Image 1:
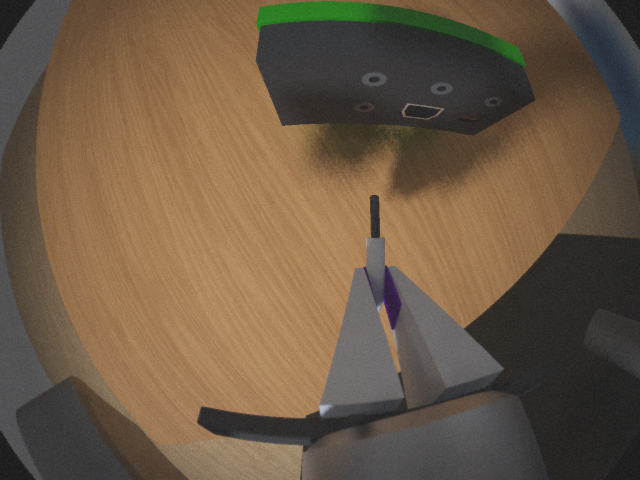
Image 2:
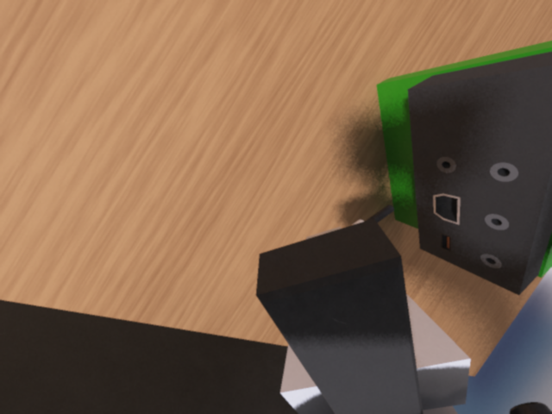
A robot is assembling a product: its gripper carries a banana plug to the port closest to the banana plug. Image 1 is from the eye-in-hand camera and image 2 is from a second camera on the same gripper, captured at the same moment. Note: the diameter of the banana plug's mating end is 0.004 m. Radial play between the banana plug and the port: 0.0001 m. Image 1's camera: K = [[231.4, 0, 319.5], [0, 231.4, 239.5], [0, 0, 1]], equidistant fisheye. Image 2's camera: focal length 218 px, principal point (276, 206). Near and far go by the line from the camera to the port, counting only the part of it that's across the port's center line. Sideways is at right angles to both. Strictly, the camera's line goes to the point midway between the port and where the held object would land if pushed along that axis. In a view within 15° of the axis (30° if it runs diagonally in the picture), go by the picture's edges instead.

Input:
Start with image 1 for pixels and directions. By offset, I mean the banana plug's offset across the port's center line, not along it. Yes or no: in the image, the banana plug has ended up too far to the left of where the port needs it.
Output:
No

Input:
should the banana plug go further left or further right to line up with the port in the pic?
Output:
further left
